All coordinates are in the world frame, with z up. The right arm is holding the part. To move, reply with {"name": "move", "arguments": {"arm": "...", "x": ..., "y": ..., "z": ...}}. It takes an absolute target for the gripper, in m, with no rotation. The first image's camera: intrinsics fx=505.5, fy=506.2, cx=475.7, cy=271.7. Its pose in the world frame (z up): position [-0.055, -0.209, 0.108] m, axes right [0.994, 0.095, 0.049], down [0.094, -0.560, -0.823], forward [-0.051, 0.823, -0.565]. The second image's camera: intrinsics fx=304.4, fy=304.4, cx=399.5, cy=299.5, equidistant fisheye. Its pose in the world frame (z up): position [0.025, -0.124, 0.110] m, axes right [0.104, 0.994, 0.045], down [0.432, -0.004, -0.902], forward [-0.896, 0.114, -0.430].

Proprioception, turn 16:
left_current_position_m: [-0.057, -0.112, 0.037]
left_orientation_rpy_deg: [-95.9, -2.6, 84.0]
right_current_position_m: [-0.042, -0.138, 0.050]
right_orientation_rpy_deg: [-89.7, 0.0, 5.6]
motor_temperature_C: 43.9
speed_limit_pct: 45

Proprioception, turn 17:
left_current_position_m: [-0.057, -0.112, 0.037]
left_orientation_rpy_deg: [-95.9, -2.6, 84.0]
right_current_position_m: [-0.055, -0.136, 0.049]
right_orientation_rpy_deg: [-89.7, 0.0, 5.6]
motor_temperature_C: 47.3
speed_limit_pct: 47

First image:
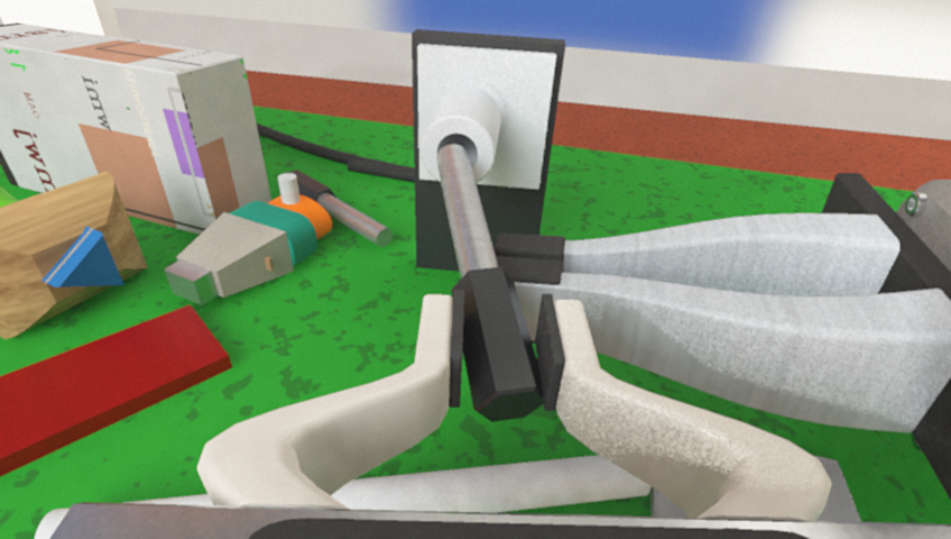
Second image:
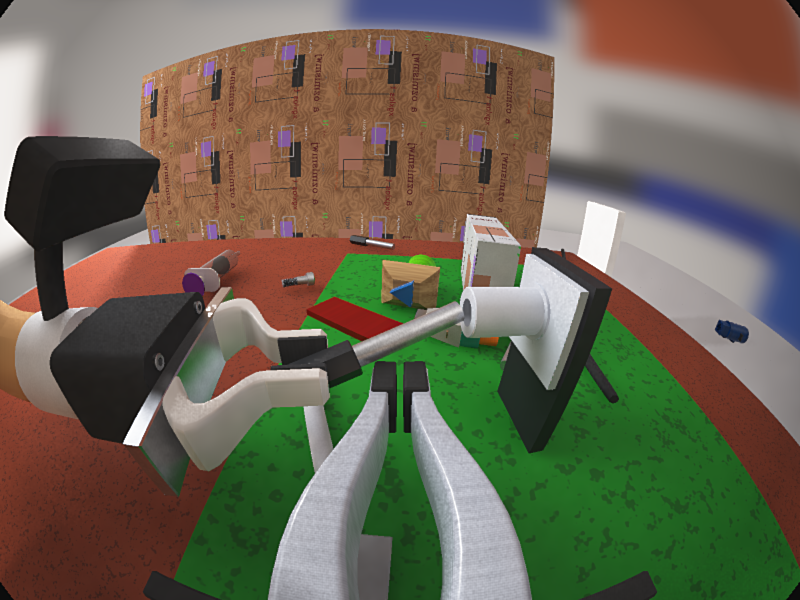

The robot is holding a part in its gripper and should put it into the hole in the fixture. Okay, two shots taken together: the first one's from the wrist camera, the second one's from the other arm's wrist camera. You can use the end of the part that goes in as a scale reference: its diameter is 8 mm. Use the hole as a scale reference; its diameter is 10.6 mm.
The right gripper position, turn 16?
[-0.042, -0.138, 0.050]
